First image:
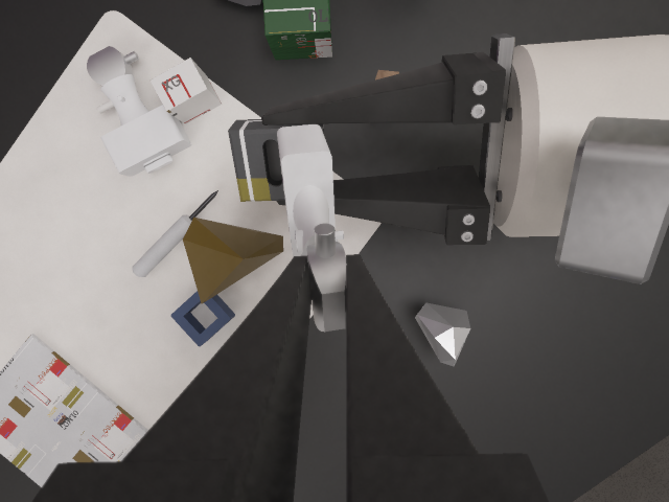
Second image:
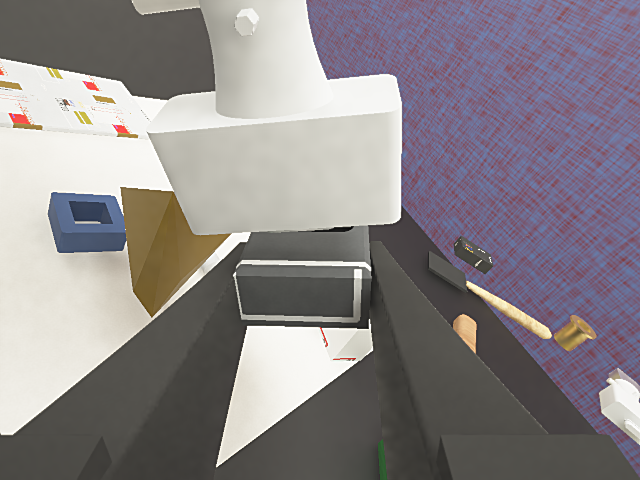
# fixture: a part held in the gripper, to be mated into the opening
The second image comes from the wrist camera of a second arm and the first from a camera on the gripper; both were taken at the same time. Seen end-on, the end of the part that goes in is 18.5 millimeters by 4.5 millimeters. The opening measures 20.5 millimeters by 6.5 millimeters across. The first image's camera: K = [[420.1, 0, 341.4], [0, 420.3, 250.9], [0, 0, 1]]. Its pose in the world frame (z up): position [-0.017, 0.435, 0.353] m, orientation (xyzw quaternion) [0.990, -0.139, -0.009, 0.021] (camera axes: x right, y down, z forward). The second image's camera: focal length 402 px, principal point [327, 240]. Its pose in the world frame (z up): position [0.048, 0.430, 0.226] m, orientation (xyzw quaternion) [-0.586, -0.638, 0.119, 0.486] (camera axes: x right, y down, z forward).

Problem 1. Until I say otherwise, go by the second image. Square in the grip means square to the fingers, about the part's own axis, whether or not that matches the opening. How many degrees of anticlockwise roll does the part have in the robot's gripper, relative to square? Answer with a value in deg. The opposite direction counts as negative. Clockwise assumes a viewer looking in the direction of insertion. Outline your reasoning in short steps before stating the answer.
Across its tip, its midline runs from [265, 227] to [336, 223]
Square in the fingers, that would run from [264, 227] to [336, 222]
So it's rolled about 0°
=> 0

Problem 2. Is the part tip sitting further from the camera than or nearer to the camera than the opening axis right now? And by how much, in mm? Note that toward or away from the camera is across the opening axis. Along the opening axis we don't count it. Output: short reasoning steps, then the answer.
The second image: tip at [300, 225], opening at [315, 224]
The first image: tip at [302, 175], opening at [273, 164]
Let g be the gap along the axis, d the offset away from the second image's camera, and s the offset to the right in the second image
s ≈ -4.0 mm
In the second image it looks 0.1 mm out along the axis: 0.86 g + 0.5 d + 0.01 s = 0.1
In the first image it looks 12.7 mm across the axis (right is positive): -0.84 d - 0.55 s = 12.7
Solving: g = 7.4 mm, d = -12.5 mm
=> 12.5 mm nearer

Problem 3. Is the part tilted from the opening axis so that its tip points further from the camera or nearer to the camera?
Further

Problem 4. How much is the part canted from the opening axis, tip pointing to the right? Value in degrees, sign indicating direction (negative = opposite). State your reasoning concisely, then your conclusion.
Tip at [300, 225]
30 mm back along its center line: [274, 104]
If it were straight, that would be at [292, 95]
The difference has a component of 17.0 px to the left
At about 5.16 px/mm, that's 17.0 / 5.16 = 3.3 mm
Its rear end leans asin(3.3 / 30) = 6° that way, so its tip points to the right
=> 6

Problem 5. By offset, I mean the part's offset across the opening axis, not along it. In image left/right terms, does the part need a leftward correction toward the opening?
No

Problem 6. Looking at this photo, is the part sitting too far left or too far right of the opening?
It's sitting too far left.
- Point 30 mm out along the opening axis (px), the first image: [261, 193]
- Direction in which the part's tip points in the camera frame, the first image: [-0.18, -0.59, 0.78]
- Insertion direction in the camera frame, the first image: [0.00, -0.53, 0.85]
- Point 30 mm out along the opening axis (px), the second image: [311, 115]
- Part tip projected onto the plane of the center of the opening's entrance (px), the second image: [301, 251]
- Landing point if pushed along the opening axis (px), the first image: [303, 168]

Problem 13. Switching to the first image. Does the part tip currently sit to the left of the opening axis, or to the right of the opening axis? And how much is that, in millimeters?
12.9 mm right

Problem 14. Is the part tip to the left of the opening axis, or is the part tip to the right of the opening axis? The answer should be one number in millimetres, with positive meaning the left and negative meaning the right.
-12.9
